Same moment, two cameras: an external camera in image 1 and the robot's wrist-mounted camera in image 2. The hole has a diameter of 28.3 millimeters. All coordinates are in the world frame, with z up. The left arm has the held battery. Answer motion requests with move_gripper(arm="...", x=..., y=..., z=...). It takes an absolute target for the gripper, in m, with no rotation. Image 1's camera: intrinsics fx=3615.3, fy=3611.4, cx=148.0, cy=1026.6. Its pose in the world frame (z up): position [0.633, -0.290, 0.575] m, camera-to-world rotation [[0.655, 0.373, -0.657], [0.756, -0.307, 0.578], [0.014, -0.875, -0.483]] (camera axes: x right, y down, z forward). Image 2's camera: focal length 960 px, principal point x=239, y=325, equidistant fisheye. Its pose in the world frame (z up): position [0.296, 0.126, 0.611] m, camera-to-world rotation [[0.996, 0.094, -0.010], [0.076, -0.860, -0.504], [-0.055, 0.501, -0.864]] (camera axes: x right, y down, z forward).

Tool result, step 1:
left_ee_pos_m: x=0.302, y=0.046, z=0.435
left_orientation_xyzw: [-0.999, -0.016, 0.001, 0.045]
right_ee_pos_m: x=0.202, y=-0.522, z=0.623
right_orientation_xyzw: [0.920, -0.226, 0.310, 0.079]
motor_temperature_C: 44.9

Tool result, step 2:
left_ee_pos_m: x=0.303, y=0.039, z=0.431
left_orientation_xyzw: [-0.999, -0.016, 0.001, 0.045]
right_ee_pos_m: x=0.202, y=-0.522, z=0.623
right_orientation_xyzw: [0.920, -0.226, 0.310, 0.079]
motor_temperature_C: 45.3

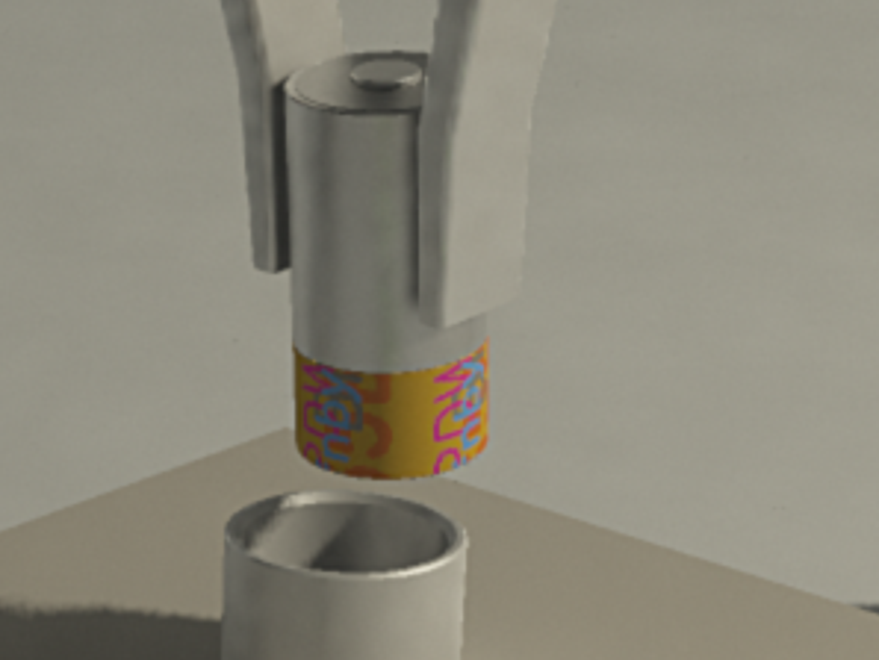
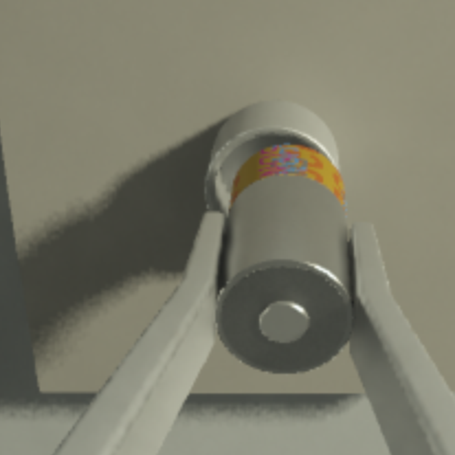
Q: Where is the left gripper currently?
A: x=0.303, y=0.039, z=0.431
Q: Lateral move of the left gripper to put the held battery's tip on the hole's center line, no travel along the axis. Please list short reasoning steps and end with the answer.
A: Now at x=0.303, y=0.039, z=0.431
Move by x=-0.003, y=-0.005, z=0.000
x: 0.303 - 0.003 = 0.300
y: 0.039 - 0.005 = 0.034
z: 0.431 + 0.000 = 0.431
Final answer: move_gripper(arm="left", x=0.300, y=0.034, z=0.431)
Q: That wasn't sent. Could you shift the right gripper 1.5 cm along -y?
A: move_gripper(arm="right", x=0.202, y=-0.537, z=0.623)
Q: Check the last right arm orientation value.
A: [0.920, -0.226, 0.310, 0.079]
